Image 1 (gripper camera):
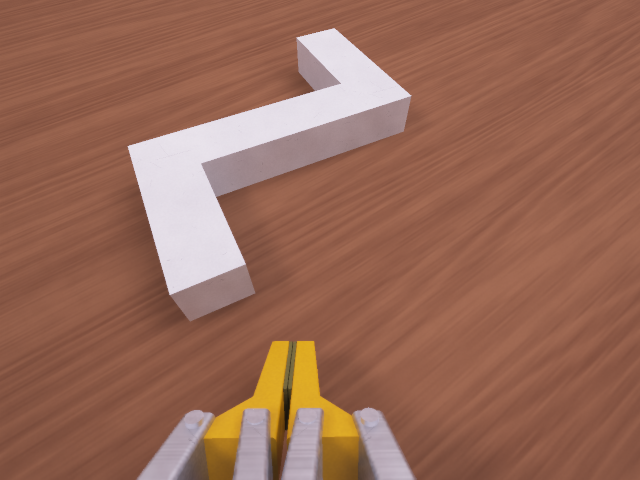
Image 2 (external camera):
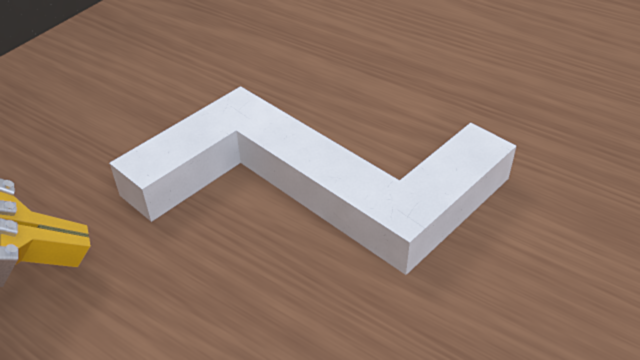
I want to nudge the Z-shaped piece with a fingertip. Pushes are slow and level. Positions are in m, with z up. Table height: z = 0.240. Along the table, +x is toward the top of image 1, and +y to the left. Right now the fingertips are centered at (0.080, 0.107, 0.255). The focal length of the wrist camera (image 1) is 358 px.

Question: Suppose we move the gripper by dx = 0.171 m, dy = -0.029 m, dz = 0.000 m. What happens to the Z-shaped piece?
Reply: It slides, and turns counterclockwise by about 20° (seen from above).

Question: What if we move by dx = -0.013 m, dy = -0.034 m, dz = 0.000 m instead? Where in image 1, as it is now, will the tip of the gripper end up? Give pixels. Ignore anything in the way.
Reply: (395, 400)
